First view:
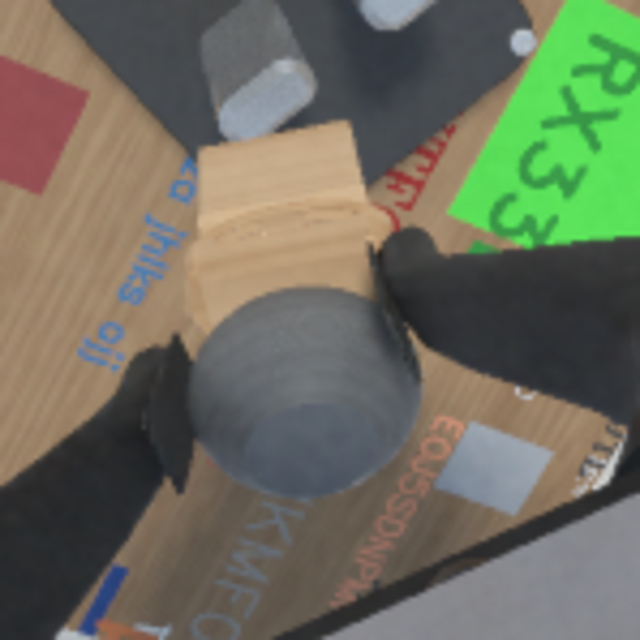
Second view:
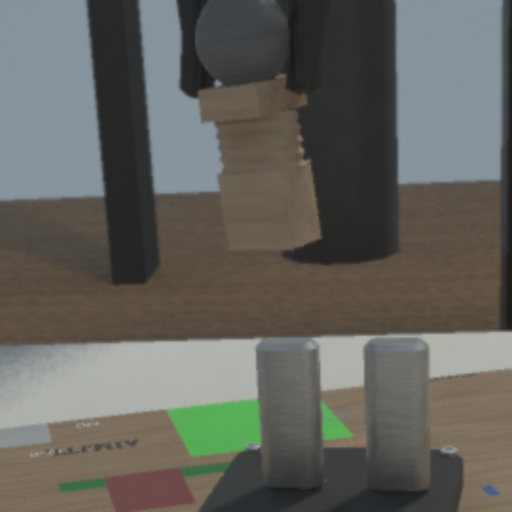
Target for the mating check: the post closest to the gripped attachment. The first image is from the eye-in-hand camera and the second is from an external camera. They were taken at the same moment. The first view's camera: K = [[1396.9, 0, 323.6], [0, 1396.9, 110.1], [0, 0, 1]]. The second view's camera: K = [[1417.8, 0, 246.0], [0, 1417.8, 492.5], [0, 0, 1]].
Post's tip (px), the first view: (268, 105)
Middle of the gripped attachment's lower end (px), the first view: (281, 175)
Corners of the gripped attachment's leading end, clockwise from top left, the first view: (197, 148), (349, 118), (364, 201), (216, 229)
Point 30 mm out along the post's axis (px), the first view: (290, 164)
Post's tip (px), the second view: (286, 340)
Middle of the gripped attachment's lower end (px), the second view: (275, 244)
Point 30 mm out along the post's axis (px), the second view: (282, 246)
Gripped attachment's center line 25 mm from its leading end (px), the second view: (262, 163)
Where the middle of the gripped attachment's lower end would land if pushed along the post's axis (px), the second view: (280, 340)
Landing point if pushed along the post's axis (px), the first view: (259, 113)

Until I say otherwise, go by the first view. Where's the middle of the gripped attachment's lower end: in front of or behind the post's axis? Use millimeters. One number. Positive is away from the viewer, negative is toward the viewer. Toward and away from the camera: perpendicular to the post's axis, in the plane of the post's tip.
0.9

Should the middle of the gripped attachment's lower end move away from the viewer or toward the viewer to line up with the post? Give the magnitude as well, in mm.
Toward, 0.9 mm

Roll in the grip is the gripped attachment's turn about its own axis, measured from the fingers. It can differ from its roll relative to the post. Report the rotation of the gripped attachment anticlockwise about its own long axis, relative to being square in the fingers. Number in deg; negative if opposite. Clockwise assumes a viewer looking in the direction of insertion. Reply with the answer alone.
-13.8

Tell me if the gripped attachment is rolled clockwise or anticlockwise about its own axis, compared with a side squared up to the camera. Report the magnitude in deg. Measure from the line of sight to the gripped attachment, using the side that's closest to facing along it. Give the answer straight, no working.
Anticlockwise, 5.2°

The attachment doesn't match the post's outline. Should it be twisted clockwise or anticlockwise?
anticlockwise

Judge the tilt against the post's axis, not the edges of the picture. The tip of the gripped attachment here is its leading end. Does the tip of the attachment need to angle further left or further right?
Further left

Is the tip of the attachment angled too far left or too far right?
Too far right
